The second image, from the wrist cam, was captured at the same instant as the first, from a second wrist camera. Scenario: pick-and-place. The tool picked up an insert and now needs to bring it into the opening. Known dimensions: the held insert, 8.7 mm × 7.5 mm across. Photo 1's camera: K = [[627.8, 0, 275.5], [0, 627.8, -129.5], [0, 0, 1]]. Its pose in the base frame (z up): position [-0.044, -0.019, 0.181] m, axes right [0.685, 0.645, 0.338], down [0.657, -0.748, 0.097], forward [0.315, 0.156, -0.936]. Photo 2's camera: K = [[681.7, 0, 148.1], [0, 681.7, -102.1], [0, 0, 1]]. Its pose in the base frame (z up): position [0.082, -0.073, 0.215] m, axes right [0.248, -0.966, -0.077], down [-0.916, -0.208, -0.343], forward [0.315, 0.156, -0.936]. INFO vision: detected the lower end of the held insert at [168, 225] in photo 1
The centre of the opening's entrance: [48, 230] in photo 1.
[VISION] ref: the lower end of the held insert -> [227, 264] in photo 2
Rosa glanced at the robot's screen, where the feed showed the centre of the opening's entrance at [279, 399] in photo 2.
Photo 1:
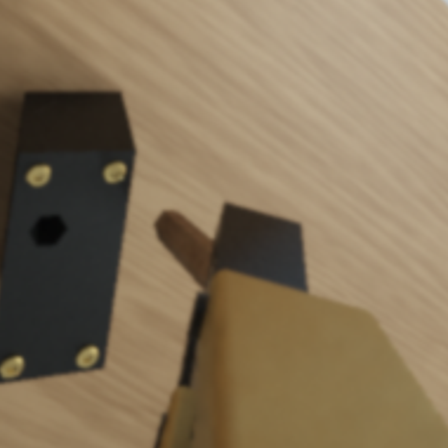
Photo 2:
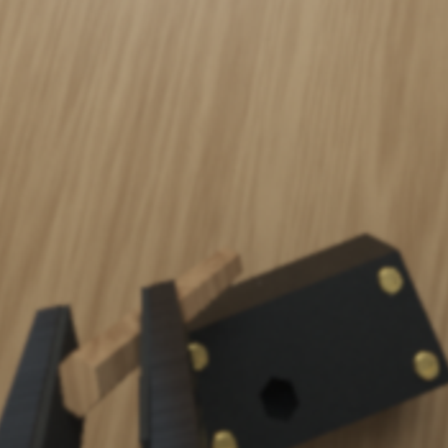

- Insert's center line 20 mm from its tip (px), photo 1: [187, 243]
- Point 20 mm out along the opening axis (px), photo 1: [48, 284]
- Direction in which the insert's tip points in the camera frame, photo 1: [-0.40, 0.26, 0.88]
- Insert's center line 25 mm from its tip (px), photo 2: [192, 292]
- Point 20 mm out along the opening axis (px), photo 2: [288, 430]
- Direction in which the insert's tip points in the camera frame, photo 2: [0.42, 0.22, 0.88]
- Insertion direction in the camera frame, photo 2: [0.08, 0.34, 0.94]
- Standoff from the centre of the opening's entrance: 2.6 mm
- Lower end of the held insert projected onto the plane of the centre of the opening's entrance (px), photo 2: [227, 263]
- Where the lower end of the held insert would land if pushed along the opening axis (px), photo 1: [166, 219]
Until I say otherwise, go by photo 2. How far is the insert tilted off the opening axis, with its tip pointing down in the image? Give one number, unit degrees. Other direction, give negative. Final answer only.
-5.4
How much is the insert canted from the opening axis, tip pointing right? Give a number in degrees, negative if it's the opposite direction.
20.3
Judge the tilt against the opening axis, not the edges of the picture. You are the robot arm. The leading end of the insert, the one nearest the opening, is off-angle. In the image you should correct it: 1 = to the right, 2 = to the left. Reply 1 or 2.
2
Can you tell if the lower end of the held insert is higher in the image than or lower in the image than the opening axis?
Higher
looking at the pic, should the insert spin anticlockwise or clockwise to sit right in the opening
anticlockwise
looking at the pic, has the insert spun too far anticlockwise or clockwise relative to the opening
clockwise
